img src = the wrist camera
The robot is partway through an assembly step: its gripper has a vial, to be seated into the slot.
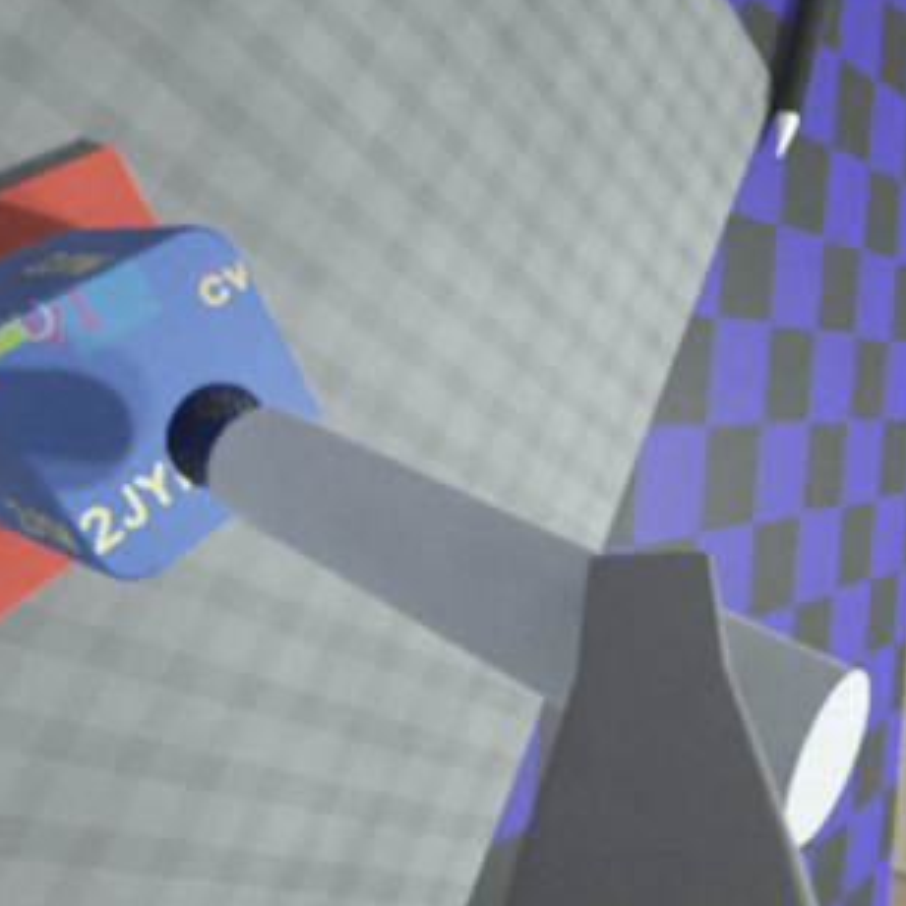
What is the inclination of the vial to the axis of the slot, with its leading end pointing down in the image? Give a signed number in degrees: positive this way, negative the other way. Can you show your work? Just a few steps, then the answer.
Leading end at (258, 459)
50 mm back along its center line: (432, 550)
If it were straight, that would be at (426, 500)
The difference has a component of 47.8 px down in the image
At about 6.18 px/mm, that's 47.8 / 6.18 = 7.7 mm
Its back end leans asin(7.7 / 50) = 9° that way, so its leading end points up in the image
=> -9
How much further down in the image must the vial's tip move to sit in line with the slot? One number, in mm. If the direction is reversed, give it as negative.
-2.9
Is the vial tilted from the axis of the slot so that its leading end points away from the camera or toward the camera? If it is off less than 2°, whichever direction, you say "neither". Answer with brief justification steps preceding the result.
Leading end at (258, 459)
50 mm back along its center line: (432, 550)
If it were straight, that would be at (426, 500)
The difference has a component of 22.4 px away from the camera
At about 4.51 px/mm, that's 22.4 / 4.51 = 5.0 mm
Its back end leans asin(5.0 / 50) = 6° that way, so its leading end points toward the camera
=> Toward
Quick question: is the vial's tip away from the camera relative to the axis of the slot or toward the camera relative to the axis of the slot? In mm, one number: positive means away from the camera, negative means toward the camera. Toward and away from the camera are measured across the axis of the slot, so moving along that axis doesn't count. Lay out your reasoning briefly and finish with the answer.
Leading end at (258, 459), slot at (218, 434)
Gap along the axis ≈ 23.6 mm
Pushed straight in, it lands at (196, 444)
Its miss has a component of 18.2 px toward the camera
Scale that way ≈ 4.41 px/mm
Offset = 18.2 / 4.41 = 4.1 mm
=> -4.1
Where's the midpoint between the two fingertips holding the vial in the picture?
(652, 651)
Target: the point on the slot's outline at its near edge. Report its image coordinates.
(167, 422)
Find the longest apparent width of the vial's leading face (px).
108 px
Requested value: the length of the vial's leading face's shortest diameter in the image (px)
82 px
